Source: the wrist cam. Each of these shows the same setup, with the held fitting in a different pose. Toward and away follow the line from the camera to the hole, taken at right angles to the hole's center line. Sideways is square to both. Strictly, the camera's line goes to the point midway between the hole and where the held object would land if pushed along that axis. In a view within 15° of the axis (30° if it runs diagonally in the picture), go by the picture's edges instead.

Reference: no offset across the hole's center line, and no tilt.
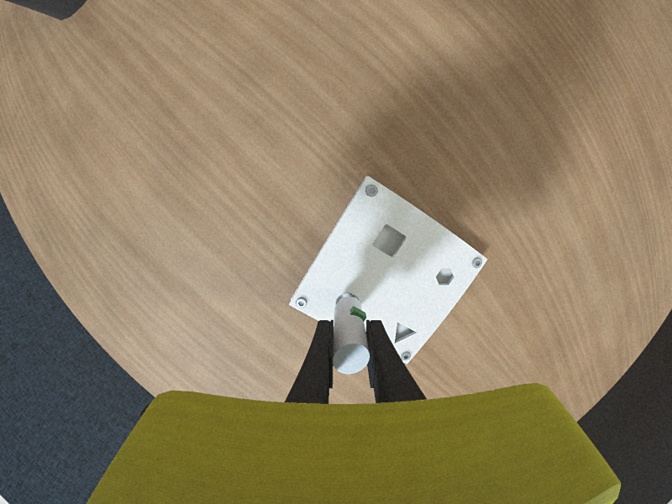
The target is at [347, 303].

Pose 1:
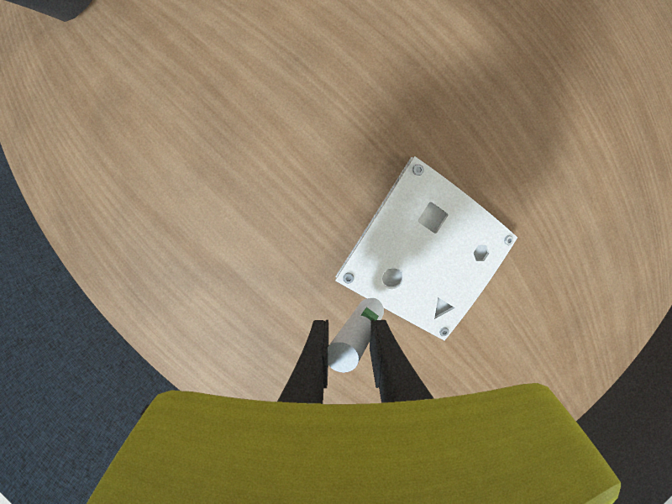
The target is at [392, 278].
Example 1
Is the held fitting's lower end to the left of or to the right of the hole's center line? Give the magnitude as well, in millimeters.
Left, 16.0 mm
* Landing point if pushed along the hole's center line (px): [371, 297]

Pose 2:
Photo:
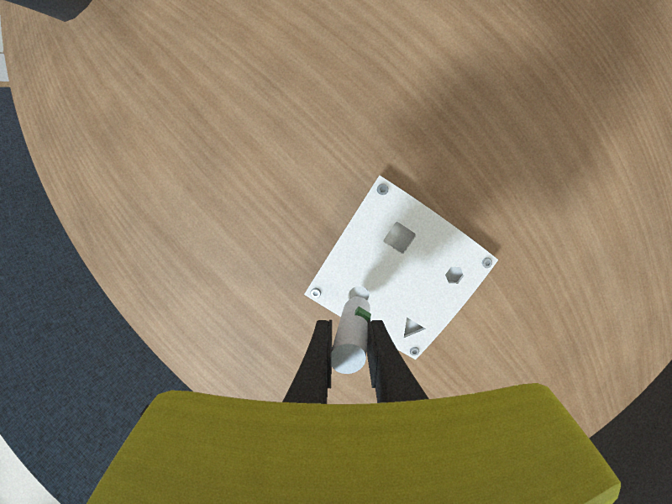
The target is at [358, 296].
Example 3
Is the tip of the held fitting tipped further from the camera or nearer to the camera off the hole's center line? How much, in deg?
Nearer, 0.1°
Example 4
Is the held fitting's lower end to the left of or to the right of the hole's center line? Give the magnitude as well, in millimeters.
Right, 0.1 mm
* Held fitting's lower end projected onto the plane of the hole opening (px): [358, 296]
